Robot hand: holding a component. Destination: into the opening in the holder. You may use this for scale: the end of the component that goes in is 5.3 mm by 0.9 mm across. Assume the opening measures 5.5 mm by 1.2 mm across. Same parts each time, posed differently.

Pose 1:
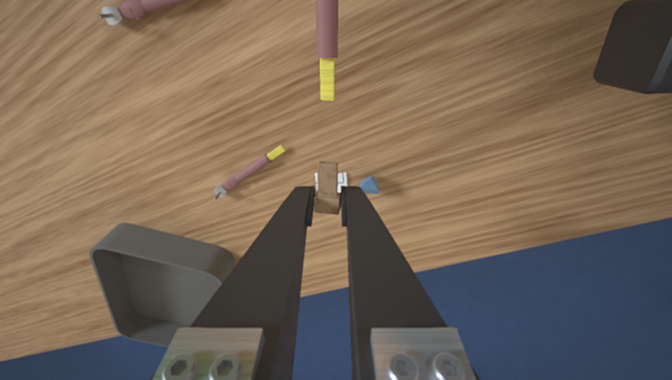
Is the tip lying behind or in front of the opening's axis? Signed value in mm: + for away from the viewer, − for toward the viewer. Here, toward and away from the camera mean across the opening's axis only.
0
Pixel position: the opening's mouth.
(327, 162)
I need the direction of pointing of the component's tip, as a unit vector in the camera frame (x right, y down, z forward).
[-0.01, 0.87, 0.49]

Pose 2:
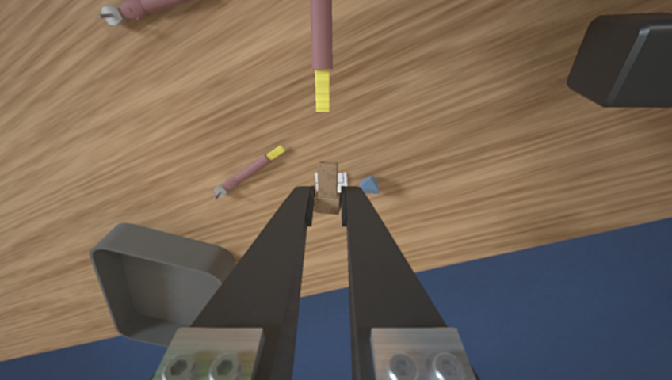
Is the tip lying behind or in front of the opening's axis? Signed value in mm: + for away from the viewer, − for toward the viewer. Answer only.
-3
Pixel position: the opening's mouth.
(327, 162)
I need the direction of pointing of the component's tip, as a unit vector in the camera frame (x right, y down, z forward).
[0.00, 0.93, 0.36]

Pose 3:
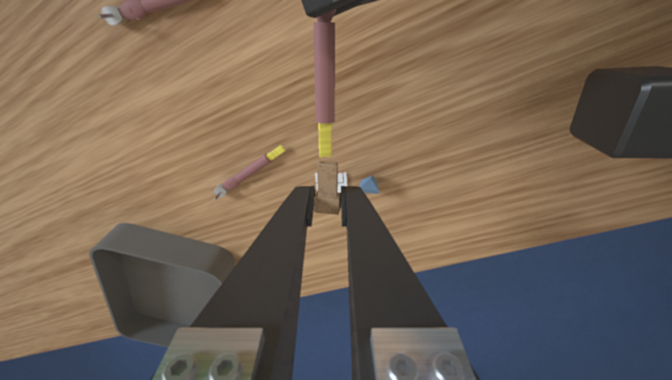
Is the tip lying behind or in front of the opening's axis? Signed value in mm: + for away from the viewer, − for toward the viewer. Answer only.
-1
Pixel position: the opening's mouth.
(327, 162)
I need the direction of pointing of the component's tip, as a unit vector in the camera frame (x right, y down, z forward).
[-0.01, 0.87, 0.49]

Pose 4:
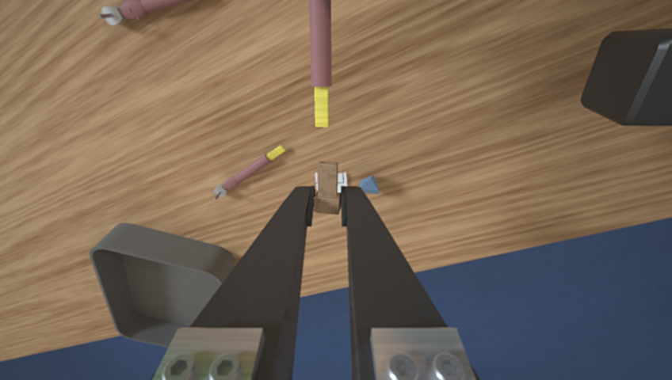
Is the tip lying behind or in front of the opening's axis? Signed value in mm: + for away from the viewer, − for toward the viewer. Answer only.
-3
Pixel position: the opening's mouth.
(327, 162)
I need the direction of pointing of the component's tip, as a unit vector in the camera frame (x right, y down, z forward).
[0.00, 0.92, 0.40]

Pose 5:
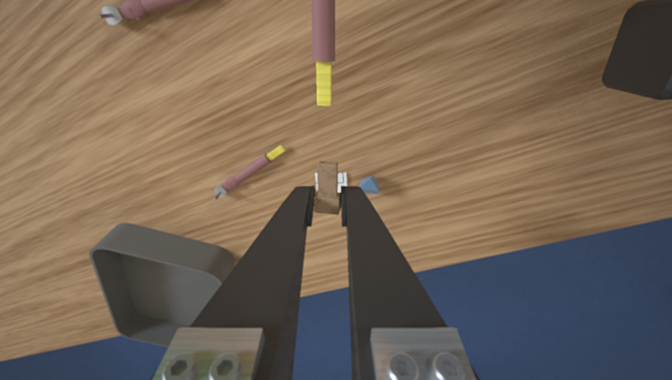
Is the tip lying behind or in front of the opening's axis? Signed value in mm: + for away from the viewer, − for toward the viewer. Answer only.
-6
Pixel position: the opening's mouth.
(327, 162)
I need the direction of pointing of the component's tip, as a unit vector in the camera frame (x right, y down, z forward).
[-0.01, 0.87, 0.49]

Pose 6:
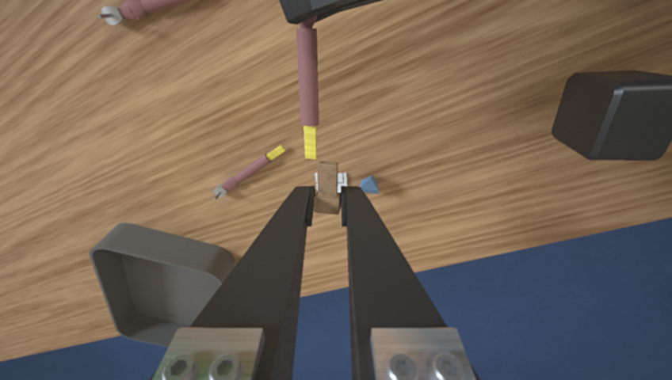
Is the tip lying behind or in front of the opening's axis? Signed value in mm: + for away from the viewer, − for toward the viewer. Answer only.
2
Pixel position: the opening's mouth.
(327, 162)
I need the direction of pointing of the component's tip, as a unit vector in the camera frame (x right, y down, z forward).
[-0.01, 0.87, 0.49]

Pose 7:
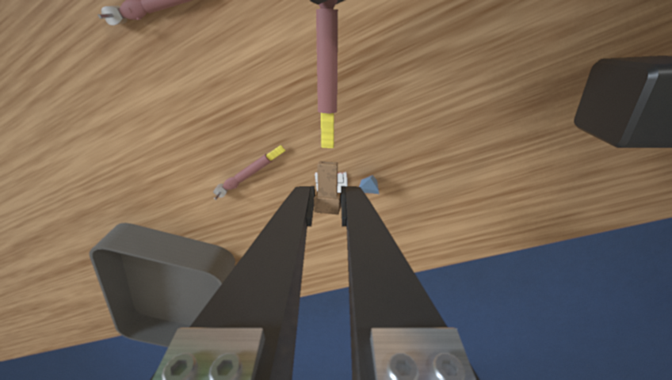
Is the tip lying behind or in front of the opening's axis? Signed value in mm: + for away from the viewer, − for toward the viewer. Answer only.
0
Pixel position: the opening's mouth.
(327, 162)
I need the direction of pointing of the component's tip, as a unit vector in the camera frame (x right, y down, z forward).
[-0.01, 0.87, 0.49]

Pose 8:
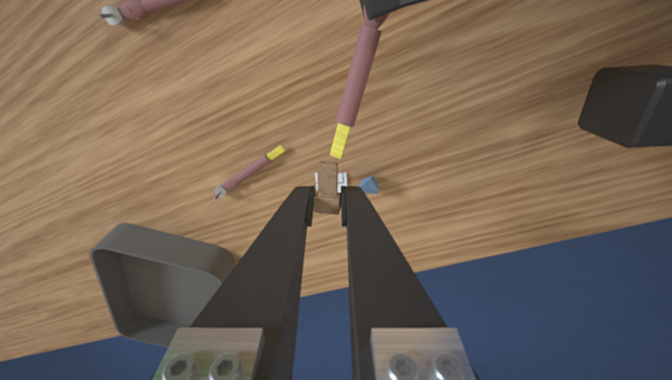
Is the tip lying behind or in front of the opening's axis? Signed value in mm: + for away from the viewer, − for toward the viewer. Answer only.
-1
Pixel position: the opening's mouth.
(327, 162)
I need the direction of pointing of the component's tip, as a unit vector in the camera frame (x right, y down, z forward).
[-0.25, 0.83, 0.50]
